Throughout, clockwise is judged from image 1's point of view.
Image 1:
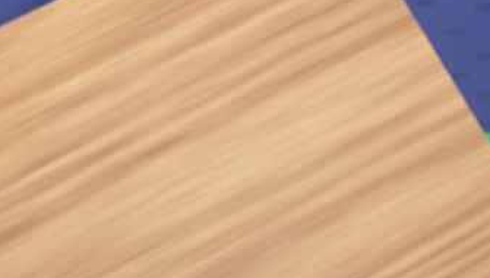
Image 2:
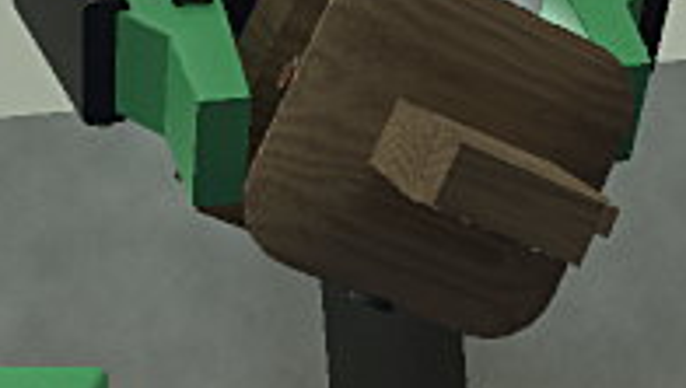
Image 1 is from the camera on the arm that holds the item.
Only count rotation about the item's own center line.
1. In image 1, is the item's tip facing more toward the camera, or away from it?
away
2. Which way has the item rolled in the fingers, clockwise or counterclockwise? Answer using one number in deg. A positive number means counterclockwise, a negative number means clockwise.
+27
